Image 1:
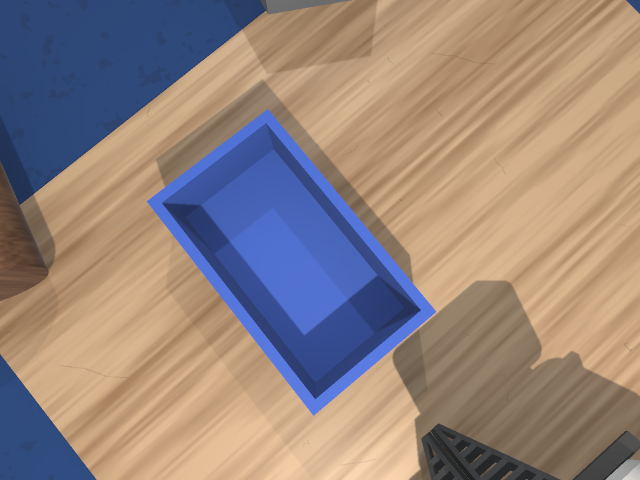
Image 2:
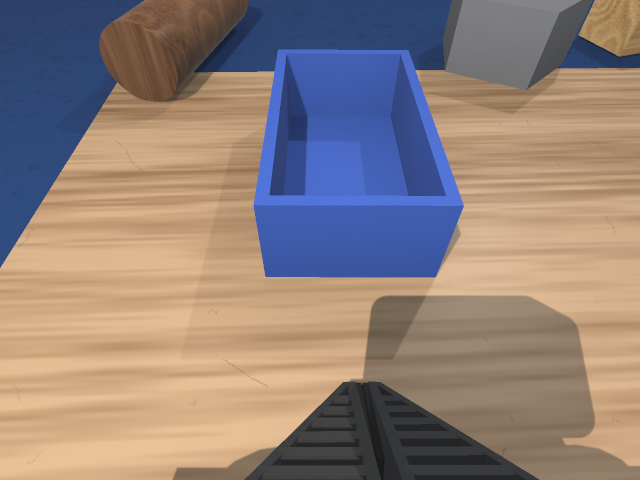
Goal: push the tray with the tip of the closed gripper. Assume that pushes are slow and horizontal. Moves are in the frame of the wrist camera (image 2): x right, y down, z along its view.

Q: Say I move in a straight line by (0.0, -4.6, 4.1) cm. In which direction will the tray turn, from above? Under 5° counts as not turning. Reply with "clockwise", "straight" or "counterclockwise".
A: straight
